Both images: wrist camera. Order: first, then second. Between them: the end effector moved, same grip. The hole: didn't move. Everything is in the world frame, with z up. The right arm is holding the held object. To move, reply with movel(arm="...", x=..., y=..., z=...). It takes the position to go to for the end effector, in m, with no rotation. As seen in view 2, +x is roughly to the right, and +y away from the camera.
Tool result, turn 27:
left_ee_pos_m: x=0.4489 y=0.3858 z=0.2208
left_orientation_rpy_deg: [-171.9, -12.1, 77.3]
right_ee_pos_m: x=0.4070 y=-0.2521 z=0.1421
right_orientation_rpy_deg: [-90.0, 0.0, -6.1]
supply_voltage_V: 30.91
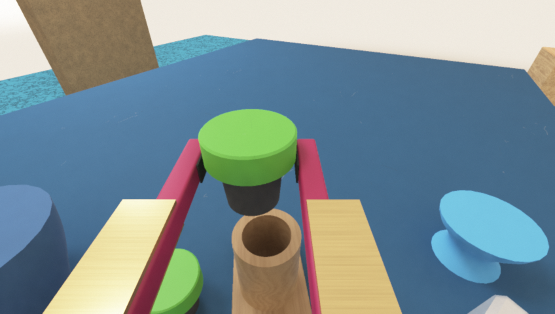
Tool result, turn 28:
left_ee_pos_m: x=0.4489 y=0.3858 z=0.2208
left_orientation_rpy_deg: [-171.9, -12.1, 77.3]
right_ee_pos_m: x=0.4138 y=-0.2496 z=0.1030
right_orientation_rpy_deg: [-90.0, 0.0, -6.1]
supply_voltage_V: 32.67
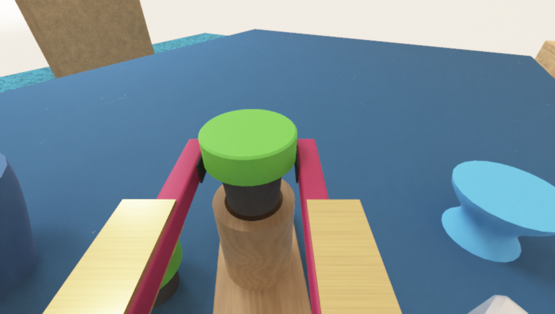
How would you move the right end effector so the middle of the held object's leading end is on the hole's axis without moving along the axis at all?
movel(arm="right", x=0.4139, y=-0.2495, z=0.1030)

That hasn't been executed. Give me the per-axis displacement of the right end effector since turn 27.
x=0.0068 y=0.0025 z=-0.0391

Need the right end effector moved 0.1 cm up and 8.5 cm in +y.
movel(arm="right", x=0.4138, y=-0.1646, z=0.1040)
